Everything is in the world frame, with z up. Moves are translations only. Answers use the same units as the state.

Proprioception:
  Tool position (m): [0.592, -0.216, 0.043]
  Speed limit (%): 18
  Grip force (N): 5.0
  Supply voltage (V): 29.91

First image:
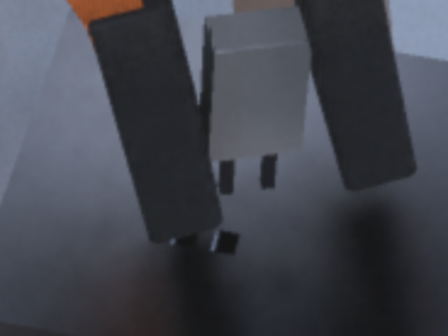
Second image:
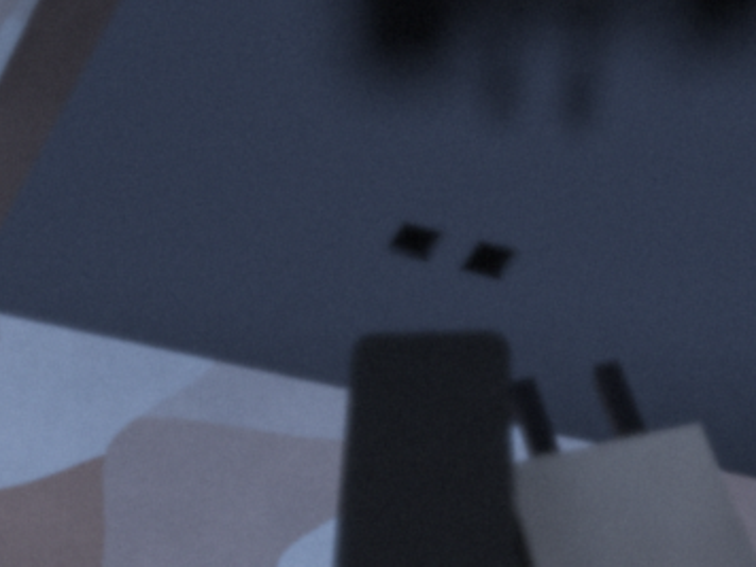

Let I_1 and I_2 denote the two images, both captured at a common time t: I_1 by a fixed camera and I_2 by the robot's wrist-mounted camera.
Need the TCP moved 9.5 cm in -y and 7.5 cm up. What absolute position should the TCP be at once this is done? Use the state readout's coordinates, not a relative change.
[0.592, -0.311, 0.118]

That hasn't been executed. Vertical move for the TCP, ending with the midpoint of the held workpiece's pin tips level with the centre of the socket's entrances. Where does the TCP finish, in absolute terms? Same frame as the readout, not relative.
[0.592, -0.216, 0.033]
